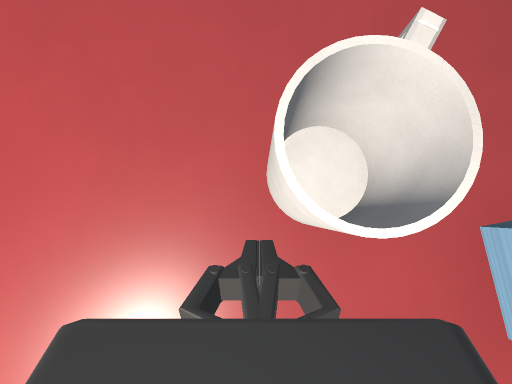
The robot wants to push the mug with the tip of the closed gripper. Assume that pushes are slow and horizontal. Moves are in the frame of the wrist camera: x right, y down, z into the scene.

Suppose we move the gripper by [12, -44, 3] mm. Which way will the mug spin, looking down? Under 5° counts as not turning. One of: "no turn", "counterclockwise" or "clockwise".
clockwise

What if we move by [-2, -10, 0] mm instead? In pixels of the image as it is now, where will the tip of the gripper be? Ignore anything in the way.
[255, 233]

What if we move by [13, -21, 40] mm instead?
[276, 209]

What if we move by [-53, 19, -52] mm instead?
[121, 332]
